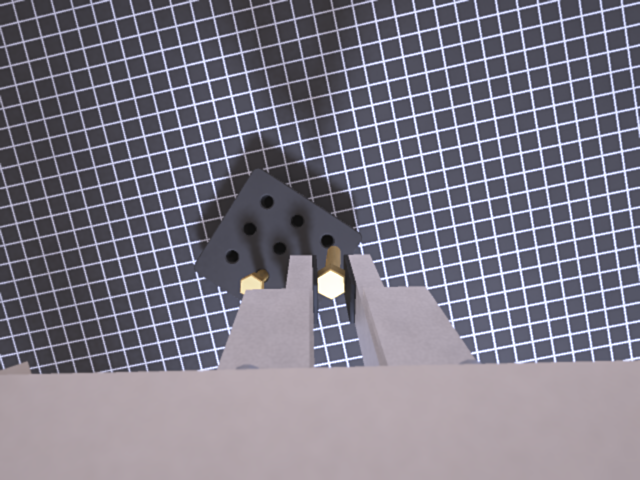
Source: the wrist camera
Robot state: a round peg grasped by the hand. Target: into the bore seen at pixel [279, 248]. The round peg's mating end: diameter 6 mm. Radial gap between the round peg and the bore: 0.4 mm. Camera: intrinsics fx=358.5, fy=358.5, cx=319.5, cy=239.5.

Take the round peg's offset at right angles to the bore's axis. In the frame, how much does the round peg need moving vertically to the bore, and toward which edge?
1 mm, toward the bottom edge
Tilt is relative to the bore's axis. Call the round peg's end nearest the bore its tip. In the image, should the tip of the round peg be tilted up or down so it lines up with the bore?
down
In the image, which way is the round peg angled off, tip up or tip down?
Tip up
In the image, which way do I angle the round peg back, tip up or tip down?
Tip down
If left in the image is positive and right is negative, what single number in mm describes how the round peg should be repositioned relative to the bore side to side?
+29 mm
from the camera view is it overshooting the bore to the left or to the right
to the right
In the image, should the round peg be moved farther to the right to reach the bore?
No
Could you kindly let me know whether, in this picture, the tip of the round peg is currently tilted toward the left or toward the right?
The tip is tilted toward the right.
